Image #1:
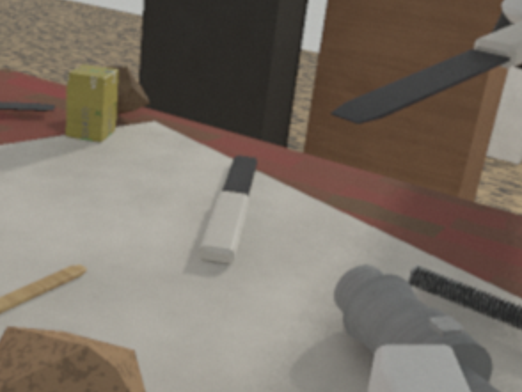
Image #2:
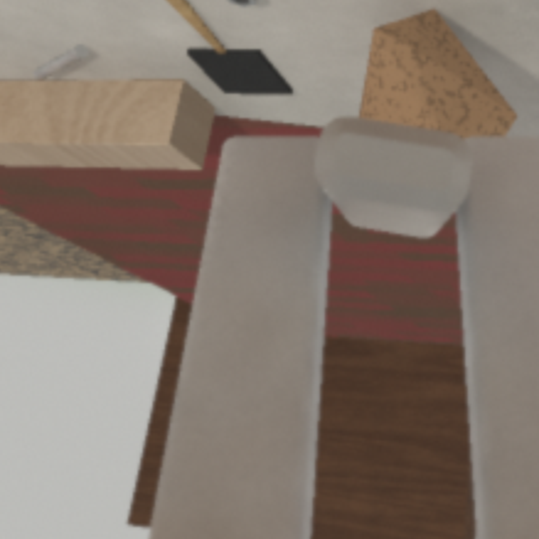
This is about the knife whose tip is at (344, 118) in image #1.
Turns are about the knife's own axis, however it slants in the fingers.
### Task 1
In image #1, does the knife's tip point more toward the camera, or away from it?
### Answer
toward
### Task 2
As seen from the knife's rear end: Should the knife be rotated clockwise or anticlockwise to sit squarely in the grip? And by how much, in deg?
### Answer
anticlockwise, 9 deg
